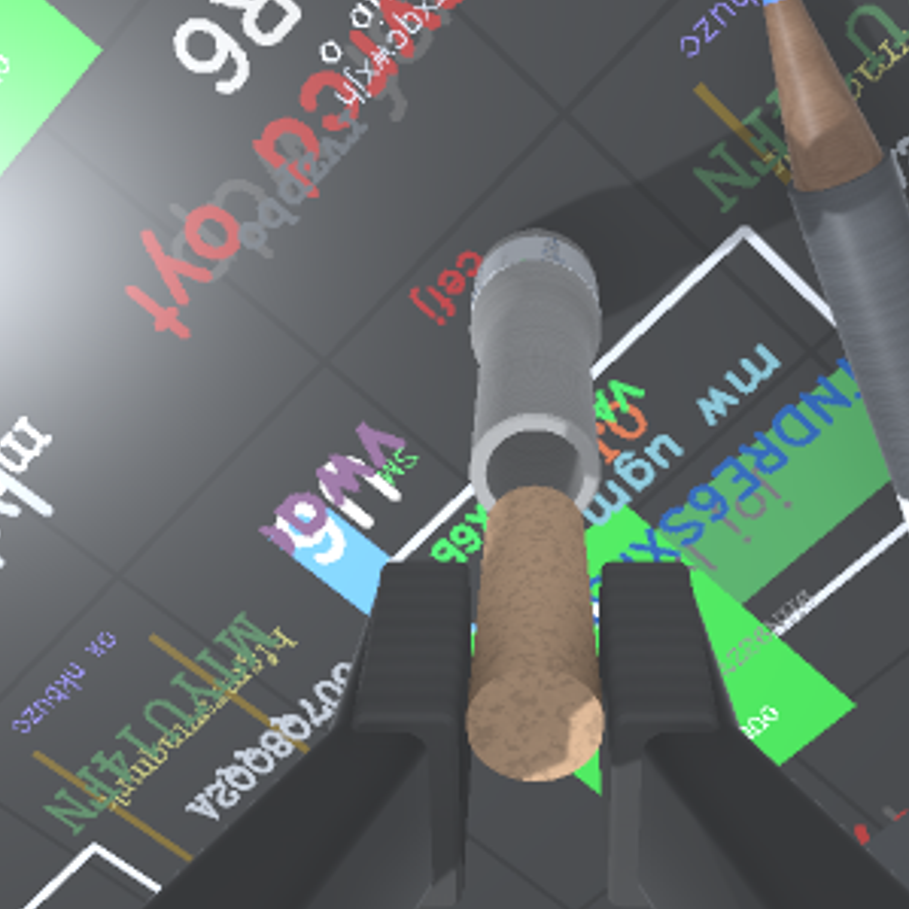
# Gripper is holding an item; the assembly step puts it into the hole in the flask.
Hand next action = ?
It's lined up and straight, so guide it straight in.
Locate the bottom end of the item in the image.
[535, 529]
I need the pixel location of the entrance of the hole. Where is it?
[535, 474]
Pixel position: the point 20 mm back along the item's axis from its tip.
[535, 627]
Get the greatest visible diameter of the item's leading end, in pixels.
98
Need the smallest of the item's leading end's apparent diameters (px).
86
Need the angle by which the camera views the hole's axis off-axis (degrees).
27
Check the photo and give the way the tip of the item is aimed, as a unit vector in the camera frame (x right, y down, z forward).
[0.00, -0.42, 0.91]
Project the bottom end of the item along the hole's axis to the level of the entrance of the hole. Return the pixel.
[535, 474]
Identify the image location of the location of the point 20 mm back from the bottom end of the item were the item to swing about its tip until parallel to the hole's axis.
[534, 626]
